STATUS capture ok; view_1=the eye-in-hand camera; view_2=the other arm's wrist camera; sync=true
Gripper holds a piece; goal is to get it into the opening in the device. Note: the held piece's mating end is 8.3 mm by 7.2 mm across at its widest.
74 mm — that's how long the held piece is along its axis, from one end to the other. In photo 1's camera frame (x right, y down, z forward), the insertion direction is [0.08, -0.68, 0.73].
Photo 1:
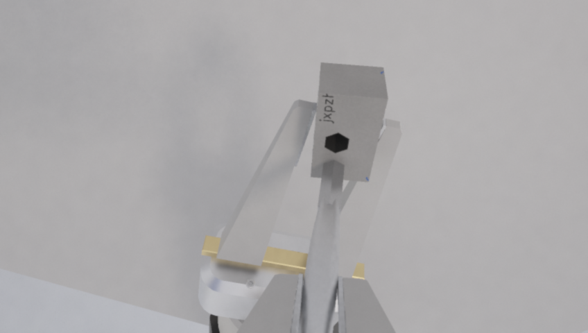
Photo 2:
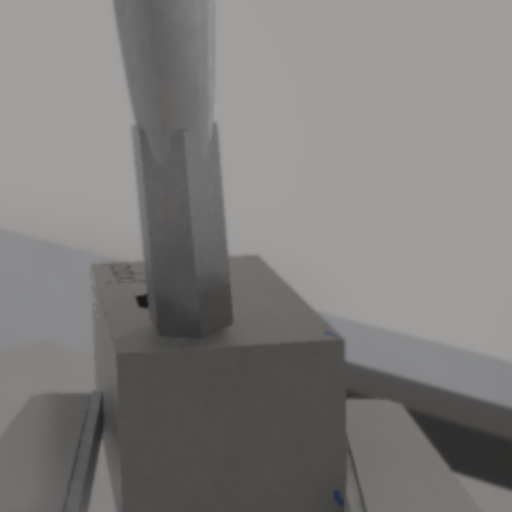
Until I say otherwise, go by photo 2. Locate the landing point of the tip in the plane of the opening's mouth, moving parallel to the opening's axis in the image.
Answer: (191, 328)
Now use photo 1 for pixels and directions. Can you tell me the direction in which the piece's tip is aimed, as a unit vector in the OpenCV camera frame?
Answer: [0.15, -0.71, 0.68]
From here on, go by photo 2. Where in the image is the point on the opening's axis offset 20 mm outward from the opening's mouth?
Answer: (167, 109)
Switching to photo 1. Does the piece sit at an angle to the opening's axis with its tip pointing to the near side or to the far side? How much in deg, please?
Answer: 3° to the near side
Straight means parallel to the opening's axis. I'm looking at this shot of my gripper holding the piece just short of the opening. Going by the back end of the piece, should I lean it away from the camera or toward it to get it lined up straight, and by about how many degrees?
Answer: Toward the camera, 3°
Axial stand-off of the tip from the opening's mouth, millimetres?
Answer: 0.5 mm
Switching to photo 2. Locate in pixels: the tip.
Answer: (191, 324)
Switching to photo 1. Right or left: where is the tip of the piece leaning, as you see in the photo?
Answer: right
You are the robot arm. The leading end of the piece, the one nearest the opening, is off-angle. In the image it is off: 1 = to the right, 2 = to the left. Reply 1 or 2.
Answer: 1
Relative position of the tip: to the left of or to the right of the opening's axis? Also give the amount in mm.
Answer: 0.9 mm left
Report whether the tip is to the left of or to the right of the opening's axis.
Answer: Left
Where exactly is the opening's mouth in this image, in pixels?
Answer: (336, 143)
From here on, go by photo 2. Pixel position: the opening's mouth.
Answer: (173, 299)
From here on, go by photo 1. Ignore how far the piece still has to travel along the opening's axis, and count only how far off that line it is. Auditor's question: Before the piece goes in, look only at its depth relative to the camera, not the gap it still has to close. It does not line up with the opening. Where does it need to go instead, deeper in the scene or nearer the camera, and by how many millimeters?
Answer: Nearer the camera, 10.7 mm
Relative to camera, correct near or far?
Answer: Near
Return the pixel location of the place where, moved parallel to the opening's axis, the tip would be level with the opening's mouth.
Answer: (333, 167)
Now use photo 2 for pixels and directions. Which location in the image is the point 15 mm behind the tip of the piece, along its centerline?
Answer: (177, 169)
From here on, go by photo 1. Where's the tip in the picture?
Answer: (333, 167)
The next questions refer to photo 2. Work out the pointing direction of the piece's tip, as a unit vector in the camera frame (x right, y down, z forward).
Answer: [0.10, 0.98, 0.17]
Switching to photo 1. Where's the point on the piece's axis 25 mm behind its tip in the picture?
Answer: (327, 226)
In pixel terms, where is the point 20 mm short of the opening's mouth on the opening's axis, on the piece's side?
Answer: (336, 186)
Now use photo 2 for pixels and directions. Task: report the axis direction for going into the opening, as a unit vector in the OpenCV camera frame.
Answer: [0.04, 0.99, 0.11]
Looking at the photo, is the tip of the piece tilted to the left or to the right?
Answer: To the right.
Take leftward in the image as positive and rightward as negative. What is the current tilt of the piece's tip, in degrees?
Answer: -3°
